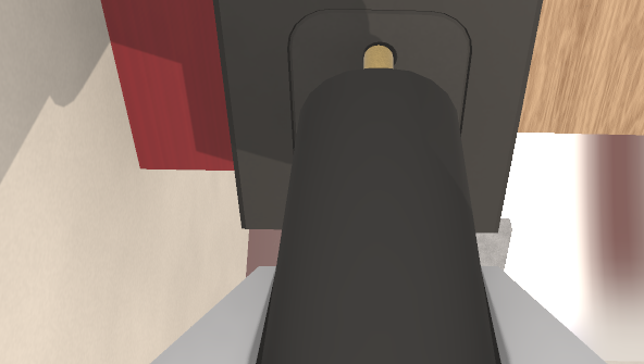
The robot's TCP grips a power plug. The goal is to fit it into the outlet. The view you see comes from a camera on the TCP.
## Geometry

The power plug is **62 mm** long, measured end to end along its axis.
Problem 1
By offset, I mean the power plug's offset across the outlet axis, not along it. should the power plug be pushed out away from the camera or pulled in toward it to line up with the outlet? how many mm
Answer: pushed out away from the camera, 1 mm

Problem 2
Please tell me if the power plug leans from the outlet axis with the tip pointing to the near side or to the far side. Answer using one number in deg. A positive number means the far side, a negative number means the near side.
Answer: -1

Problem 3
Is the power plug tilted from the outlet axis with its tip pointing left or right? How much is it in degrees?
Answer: 0°

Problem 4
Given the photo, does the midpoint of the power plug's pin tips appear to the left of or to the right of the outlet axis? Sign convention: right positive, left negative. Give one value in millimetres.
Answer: 0
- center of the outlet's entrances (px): [377, 106]
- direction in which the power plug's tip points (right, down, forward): [0.00, -0.60, 0.80]
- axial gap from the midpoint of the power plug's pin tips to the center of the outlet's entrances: 1 mm
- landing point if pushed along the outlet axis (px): [378, 100]
